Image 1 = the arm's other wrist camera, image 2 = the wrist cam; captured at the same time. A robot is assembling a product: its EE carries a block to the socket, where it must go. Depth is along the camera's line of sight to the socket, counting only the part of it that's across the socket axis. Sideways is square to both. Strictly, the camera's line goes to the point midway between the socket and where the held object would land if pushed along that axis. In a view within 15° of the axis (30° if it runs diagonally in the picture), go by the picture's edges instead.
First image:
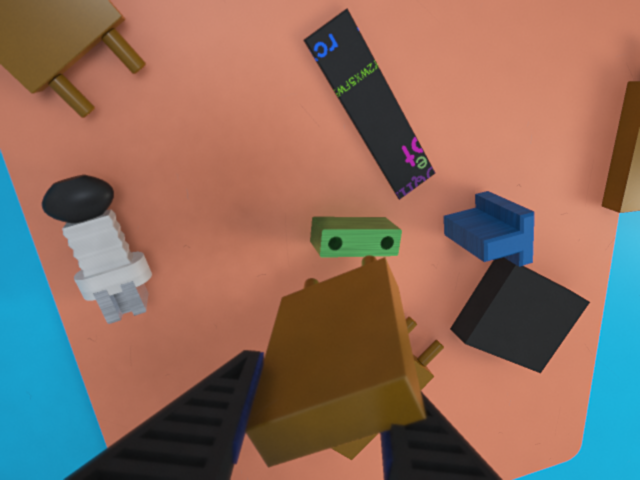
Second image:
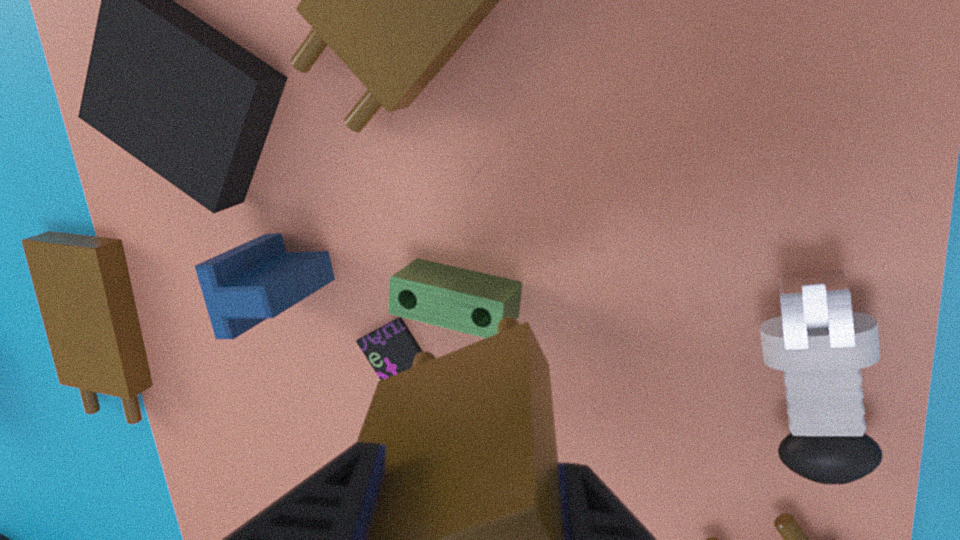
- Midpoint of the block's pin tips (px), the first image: (340, 273)
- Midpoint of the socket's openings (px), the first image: (361, 243)
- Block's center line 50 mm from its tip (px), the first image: (337, 344)
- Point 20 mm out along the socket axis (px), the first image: (378, 260)
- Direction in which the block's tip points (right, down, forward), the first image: [0.05, -0.36, 0.93]
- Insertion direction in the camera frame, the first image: [-0.27, -0.35, 0.90]
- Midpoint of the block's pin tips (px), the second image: (466, 344)
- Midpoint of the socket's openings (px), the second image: (443, 308)
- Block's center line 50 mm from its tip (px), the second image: (451, 454)
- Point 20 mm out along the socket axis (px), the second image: (415, 334)
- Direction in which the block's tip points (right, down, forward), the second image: [0.05, -0.36, 0.93]
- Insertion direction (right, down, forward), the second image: [0.36, -0.34, 0.87]
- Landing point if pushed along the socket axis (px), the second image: (497, 310)
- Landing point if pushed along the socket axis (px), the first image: (324, 251)
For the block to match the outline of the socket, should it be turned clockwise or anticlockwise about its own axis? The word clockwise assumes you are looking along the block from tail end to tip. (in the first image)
Clockwise
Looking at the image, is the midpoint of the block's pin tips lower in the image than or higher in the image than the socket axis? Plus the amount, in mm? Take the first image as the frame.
Lower, 2 mm
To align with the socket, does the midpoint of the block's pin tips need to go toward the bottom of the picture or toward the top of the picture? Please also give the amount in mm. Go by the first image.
Up, 2 mm
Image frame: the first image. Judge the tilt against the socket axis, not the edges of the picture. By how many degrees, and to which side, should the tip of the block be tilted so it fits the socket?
19° to the left
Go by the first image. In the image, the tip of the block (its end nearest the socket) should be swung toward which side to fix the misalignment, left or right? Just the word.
left
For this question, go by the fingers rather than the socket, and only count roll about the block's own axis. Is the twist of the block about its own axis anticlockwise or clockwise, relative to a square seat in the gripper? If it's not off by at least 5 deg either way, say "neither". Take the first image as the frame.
Anticlockwise
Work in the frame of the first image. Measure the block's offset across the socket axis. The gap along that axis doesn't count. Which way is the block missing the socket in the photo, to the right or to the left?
It's missing it to the left.
